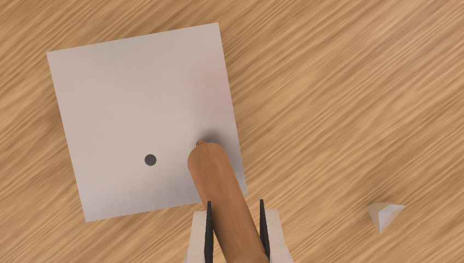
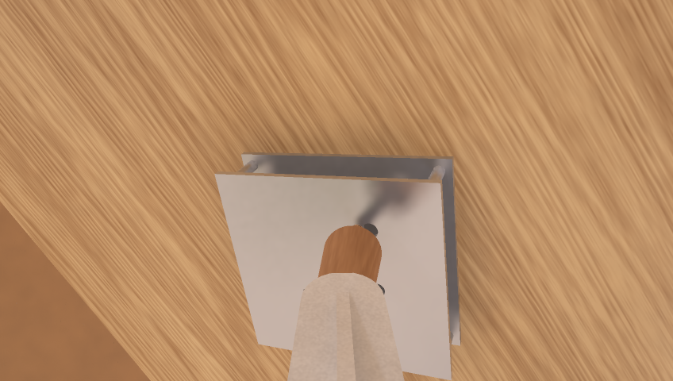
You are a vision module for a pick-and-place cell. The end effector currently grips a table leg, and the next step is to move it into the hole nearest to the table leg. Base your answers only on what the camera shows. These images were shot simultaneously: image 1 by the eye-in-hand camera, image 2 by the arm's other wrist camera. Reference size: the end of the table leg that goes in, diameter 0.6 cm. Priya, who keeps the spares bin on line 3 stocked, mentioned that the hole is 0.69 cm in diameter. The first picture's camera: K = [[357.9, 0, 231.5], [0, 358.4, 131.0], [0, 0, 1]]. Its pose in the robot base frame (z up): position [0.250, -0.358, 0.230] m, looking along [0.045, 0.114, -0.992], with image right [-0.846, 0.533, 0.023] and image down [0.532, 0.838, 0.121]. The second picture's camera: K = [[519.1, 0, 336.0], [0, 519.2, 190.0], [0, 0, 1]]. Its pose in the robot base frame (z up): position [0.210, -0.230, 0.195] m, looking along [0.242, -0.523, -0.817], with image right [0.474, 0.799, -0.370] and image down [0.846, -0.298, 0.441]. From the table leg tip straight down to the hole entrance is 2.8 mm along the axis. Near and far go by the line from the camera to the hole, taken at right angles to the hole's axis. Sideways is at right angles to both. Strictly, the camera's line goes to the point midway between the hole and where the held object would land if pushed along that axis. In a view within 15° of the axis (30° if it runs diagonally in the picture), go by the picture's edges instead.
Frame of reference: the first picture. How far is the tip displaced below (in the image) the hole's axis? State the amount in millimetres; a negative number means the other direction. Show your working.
Tip at [200, 144], hole at [200, 151]
Gap along the axis ≈ 2.8 mm
Pushed straight in, it lands at [201, 143]
Its miss has a component of 7.7 px up in the image
Scale that way ≈ 1.71 px/mm
Offset = 7.7 / 1.71 = 4.5 mm
Answer: -4.5
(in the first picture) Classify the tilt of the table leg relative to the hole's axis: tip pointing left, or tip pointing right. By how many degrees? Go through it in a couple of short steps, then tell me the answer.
Tip at [200, 144]
50 mm back along its center line: [218, 188]
If it were straight, that would be at [193, 162]
The difference has a component of 24.8 px right
At about 2.28 px/mm, that's 24.8 / 2.28 = 10.9 mm
Its rear end leans asin(10.9 / 50) = 13° that way, so its tip points left
Answer: Left, 13 degrees
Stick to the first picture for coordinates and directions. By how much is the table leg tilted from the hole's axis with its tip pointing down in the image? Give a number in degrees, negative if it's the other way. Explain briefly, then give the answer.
Tip at [200, 144]
50 mm back along its center line: [218, 188]
If it were straight, that would be at [193, 162]
The difference has a component of 28.1 px down in the image
At about 2.23 px/mm, that's 28.1 / 2.23 = 12.6 mm
Its rear end leans asin(12.6 / 50) = 15° that way, so its tip points up in the image
Answer: -15
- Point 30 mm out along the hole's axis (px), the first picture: [196, 161]
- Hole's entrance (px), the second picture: [369, 230]
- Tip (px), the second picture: [357, 231]
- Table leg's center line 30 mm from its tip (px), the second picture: [350, 261]
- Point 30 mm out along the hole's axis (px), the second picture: [343, 273]
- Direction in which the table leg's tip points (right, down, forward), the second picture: [0.11, -0.28, 0.95]
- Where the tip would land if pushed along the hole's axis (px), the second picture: [359, 227]
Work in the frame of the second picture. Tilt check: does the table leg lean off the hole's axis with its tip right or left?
Left
